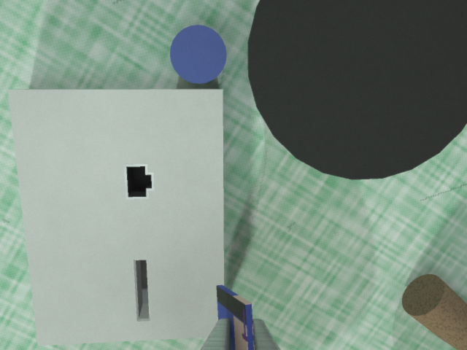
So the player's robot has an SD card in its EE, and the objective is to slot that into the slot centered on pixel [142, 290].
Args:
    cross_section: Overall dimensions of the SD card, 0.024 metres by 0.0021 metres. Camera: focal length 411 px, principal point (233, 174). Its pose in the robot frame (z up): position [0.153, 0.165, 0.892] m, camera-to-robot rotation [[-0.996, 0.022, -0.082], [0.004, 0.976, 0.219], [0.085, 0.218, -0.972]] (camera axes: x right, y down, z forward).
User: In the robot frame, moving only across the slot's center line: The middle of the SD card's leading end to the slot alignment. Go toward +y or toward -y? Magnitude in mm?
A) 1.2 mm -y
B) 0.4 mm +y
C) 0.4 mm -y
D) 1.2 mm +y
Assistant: D
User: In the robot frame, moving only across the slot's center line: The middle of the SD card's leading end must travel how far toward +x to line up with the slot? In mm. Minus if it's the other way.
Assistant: 30.5
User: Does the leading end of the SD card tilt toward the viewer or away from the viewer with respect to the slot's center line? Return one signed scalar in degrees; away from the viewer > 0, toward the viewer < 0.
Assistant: 18.9
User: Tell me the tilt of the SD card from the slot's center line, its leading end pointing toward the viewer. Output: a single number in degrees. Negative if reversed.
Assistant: -18.9
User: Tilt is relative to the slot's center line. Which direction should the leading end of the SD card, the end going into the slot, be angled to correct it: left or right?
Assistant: right
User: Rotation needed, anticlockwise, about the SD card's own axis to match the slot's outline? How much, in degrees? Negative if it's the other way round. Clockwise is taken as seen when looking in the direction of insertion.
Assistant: 0.0
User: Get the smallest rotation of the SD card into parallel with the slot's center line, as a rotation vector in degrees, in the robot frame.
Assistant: [-17, 12, 0]
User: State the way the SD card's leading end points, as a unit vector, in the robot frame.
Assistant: [0.21, 0.30, -0.93]
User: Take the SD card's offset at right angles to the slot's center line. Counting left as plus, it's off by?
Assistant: -30.2 mm
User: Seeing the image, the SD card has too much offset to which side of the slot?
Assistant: The right
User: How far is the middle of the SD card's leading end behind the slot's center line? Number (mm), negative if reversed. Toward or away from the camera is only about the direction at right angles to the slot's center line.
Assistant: -4.5
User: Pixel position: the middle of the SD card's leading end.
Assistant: (220, 319)
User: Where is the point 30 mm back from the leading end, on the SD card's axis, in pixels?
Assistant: (248, 345)
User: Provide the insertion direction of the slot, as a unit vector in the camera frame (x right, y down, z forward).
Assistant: [-0.09, -0.22, 0.97]
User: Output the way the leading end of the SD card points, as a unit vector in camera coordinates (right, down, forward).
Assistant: [-0.29, 0.09, 0.95]
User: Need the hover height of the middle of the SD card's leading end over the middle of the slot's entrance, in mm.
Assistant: 25.7 mm
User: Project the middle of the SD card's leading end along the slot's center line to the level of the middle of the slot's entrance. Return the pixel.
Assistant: (217, 284)
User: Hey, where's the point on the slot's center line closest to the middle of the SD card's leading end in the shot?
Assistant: (132, 327)
